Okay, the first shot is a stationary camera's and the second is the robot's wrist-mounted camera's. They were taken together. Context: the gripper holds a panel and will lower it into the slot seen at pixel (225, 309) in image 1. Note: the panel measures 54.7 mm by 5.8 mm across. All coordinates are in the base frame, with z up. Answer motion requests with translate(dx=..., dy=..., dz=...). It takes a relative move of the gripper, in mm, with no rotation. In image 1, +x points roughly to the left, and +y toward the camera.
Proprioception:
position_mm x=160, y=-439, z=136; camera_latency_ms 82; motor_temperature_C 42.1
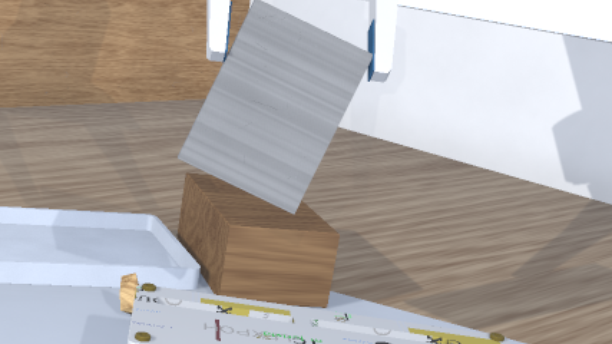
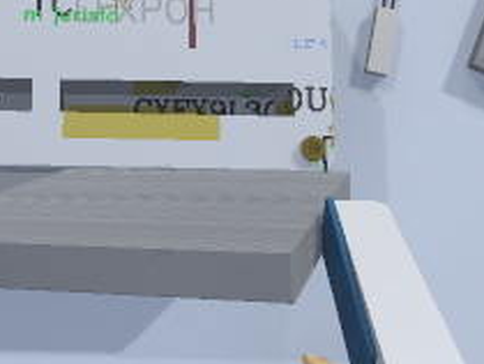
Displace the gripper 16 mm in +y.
translate(dx=0, dy=16, dz=0)
